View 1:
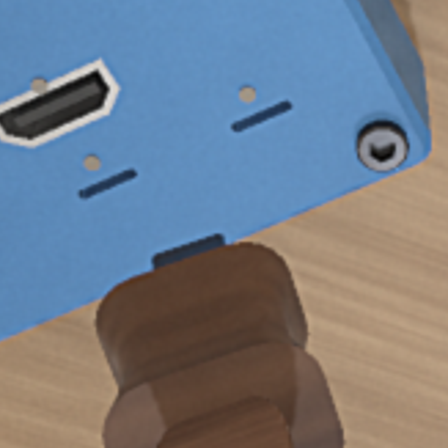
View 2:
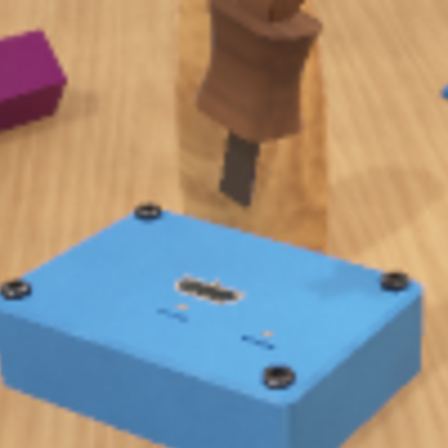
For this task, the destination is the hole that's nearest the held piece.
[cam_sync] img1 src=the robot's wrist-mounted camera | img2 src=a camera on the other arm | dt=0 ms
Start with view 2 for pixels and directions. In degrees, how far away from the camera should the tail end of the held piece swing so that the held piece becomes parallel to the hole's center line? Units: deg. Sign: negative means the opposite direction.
6

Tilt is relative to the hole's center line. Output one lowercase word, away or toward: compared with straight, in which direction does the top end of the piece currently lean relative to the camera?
toward

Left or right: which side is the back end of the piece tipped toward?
Right

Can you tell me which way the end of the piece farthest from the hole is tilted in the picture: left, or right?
Right

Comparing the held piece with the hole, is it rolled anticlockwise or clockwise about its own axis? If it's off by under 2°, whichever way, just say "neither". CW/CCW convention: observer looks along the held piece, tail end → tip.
clockwise

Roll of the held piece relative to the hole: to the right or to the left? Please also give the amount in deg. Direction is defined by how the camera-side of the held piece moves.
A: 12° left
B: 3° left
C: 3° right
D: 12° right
A

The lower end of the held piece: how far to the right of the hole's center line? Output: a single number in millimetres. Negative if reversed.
-3

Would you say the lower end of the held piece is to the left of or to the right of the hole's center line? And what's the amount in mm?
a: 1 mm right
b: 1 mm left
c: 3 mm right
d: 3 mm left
d

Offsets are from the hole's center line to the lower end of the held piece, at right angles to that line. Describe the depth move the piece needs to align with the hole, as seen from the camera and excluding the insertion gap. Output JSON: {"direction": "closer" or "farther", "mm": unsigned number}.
{"direction": "closer", "mm": 6}

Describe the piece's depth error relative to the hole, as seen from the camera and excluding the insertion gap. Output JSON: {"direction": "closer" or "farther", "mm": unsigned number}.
{"direction": "farther", "mm": 6}

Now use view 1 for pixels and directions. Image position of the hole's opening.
(261, 116)

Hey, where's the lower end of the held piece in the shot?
(187, 248)

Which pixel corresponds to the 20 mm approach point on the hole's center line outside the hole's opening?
(253, 205)

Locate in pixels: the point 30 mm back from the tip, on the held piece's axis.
(218, 400)

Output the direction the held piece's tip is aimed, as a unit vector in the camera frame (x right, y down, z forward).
[-0.24, -0.35, 0.91]

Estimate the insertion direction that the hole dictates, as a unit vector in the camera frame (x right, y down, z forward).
[-0.06, -0.48, 0.88]

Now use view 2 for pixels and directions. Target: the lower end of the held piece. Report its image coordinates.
(234, 199)

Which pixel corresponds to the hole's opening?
(257, 342)

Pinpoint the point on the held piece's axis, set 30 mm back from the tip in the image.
(259, 46)

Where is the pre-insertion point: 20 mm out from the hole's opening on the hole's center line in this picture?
(252, 250)

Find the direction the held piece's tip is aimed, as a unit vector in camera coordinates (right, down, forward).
[-0.21, 0.72, 0.66]

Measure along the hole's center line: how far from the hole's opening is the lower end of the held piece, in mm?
28 mm

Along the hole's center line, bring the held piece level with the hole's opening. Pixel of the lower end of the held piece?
(242, 329)

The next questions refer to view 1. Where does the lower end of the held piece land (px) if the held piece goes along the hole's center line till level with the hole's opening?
(209, 117)
